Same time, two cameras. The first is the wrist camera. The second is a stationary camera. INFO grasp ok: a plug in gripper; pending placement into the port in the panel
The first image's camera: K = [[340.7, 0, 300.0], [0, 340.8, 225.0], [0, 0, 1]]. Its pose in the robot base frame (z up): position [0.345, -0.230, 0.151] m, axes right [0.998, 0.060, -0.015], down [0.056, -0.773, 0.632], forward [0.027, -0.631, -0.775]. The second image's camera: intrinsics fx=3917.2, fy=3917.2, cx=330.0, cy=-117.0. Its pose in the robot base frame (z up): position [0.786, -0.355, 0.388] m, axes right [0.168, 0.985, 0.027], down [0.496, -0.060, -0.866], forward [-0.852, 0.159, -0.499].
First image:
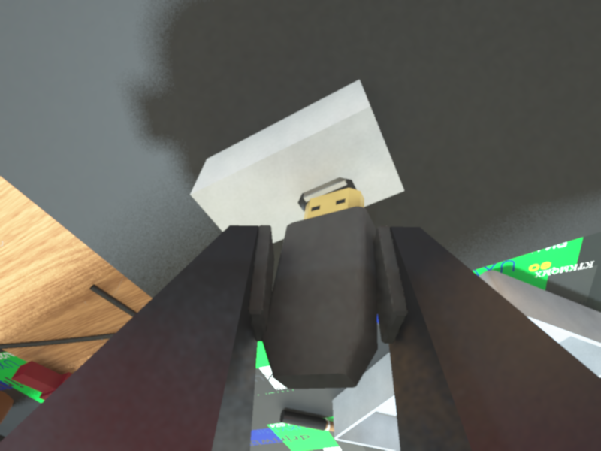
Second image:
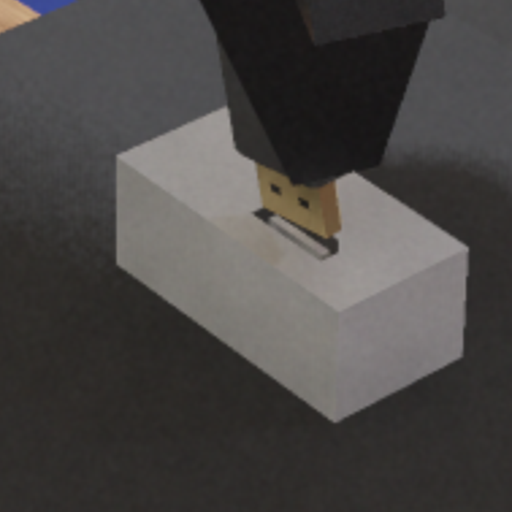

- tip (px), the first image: (333, 199)
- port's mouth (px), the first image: (325, 193)
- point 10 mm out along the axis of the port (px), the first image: (326, 218)
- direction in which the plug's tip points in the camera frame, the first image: [0.14, -0.73, 0.67]
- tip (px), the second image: (307, 217)
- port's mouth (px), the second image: (299, 230)
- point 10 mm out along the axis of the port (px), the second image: (301, 169)
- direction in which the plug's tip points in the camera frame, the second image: [0.14, 0.90, 0.42]
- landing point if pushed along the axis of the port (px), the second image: (306, 237)
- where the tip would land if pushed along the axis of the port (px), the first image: (332, 191)
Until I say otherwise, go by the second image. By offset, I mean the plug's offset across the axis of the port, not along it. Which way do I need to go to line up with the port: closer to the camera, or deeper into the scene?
Deeper into the scene.
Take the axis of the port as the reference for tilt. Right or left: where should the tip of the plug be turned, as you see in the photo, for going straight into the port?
left
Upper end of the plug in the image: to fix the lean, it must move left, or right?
right
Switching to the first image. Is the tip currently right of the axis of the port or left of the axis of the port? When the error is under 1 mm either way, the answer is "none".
right
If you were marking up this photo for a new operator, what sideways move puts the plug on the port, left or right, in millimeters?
Left, 1.8 mm
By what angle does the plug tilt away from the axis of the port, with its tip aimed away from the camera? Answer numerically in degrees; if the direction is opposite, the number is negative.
-7
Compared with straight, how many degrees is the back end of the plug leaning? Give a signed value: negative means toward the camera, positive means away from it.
+7°
